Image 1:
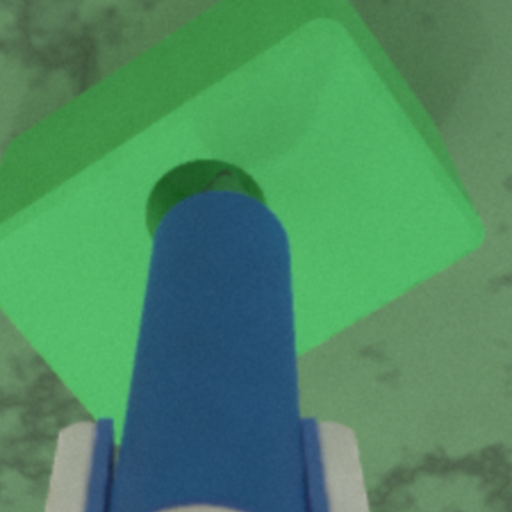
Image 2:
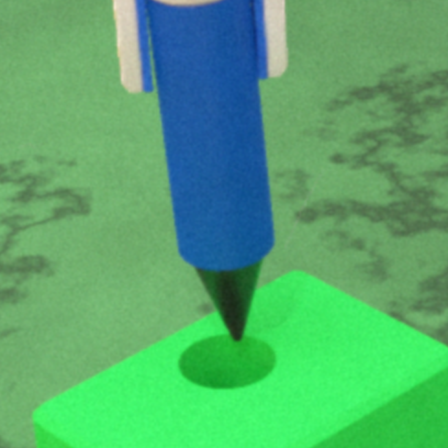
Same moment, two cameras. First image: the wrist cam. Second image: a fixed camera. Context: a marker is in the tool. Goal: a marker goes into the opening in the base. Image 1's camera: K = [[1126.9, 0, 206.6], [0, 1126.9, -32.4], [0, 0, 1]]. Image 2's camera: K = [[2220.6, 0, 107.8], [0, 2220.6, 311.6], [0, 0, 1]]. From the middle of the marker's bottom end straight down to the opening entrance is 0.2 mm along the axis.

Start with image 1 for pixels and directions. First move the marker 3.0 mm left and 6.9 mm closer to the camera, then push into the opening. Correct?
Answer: Not yet. That move goes the wrong way. Swing the marker's back end 2° right, pivoting on its leading end. Shift the marker 3.0 mm left and 6.9 mm farther from the camera. Then slide it straight in.
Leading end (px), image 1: (225, 174)
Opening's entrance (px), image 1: (206, 215)
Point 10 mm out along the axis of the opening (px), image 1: (206, 248)
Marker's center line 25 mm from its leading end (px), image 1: (220, 263)
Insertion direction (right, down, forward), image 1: [0.00, -0.28, 0.96]
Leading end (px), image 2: (237, 339)
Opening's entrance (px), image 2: (227, 361)
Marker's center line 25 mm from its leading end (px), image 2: (224, 231)
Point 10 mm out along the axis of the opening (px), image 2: (224, 317)
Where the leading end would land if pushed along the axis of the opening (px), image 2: (237, 339)
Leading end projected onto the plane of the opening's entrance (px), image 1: (225, 174)

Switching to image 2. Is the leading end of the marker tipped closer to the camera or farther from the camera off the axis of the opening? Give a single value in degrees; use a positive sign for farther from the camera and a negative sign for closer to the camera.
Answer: 1

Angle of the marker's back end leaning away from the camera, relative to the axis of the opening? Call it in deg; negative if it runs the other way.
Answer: -1
